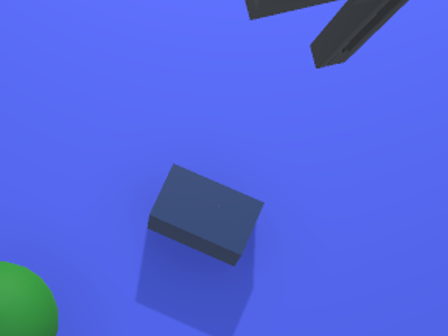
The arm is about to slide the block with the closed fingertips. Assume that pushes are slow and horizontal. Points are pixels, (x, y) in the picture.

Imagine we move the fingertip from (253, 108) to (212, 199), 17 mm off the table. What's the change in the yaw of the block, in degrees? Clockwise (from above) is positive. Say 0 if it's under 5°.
0
